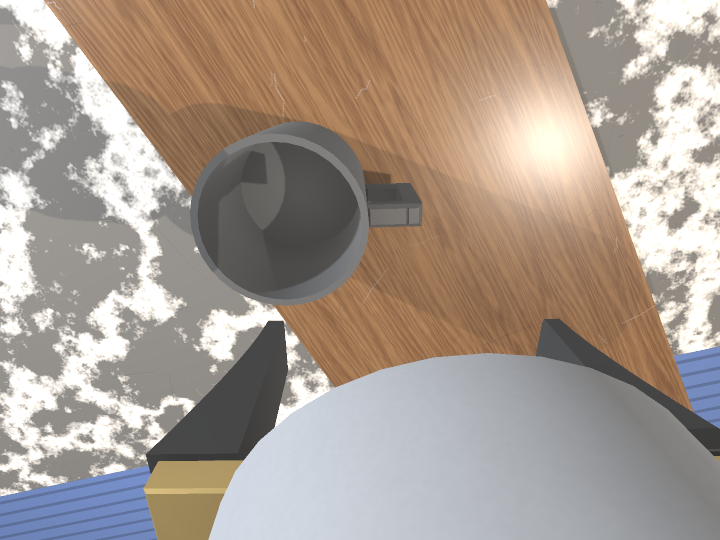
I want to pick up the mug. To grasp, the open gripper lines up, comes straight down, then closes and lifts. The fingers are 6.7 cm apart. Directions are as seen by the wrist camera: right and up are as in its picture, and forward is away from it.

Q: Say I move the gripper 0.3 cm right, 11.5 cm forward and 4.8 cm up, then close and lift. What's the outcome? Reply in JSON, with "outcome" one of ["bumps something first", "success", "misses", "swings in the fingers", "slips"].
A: {"outcome": "success"}

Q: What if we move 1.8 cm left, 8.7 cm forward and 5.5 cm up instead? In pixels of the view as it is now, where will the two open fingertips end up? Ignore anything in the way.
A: [281, 196] and [423, 195]

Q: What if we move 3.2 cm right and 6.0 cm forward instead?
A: [390, 319] and [554, 318]

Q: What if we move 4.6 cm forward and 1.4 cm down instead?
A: [307, 360] and [486, 359]

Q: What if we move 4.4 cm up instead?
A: [286, 179] and [538, 178]

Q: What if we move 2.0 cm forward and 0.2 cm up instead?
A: [297, 327] and [511, 326]

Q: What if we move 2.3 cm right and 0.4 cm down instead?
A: [373, 358] and [625, 356]

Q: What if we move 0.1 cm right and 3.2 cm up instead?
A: [291, 224] and [543, 223]

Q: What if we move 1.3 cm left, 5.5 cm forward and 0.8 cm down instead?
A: [276, 341] and [446, 340]
